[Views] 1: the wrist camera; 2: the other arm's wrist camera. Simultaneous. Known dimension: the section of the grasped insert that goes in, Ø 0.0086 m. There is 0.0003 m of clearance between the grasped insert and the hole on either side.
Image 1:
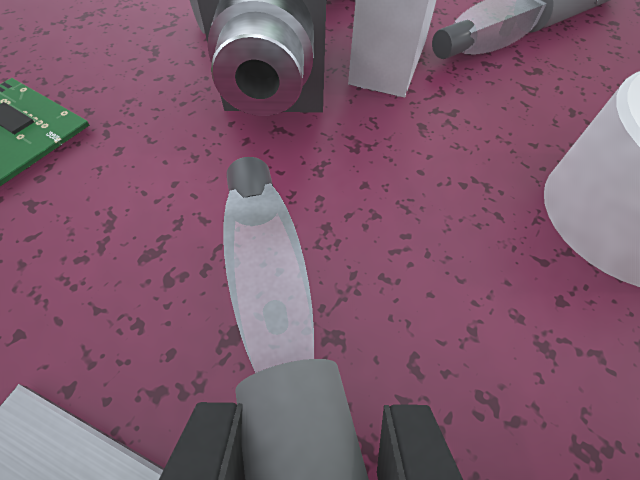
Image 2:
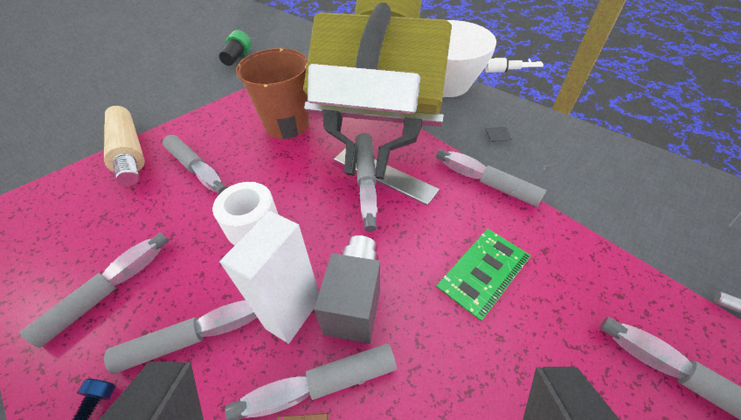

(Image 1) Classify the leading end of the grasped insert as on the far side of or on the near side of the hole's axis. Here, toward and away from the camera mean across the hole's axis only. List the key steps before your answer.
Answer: Image 1: tip at (247,172), hole at (257,80)
Image 2: tip at (370,229), hole at (363,244)
Let g be the gap along the axis, d the offset away from image 1's camera, and s the offset to the right in image 1
s ≈ 0.9 mm
In image 1 it looks 17.2 mm out along the axis: 0.58 g + 0.81 d - 0.01 s = 17.2
In image 2 it looks 11.1 mm out along the axis: 0.84 g - 0.49 d - 0.22 s = 11.1
Solving: g = 18.2 mm, d = 8.2 mm
Final answer: Far side
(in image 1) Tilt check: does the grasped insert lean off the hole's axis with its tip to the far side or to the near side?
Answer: Far side
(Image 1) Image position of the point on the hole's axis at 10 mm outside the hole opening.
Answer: (252,112)
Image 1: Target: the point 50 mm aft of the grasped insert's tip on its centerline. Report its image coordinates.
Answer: (301,447)
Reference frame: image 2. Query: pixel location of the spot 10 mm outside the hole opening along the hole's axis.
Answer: (366,231)
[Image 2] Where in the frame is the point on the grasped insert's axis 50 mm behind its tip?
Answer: (366,173)
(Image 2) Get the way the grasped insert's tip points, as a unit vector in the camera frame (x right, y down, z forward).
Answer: [0.06, 0.81, -0.58]
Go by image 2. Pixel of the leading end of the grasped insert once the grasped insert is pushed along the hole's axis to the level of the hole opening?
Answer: (365,251)
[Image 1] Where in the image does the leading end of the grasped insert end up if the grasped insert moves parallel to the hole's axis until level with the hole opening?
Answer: (256,112)
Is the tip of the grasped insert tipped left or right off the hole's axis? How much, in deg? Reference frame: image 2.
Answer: Right, 15°
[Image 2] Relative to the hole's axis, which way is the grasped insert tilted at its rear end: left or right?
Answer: Left
